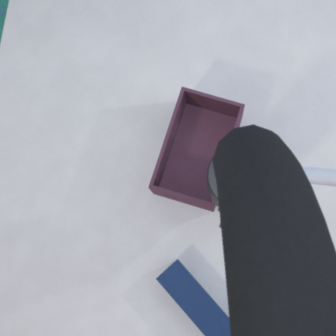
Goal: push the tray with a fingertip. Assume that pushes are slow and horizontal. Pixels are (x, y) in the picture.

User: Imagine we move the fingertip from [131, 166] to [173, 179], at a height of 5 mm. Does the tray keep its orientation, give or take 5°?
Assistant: No
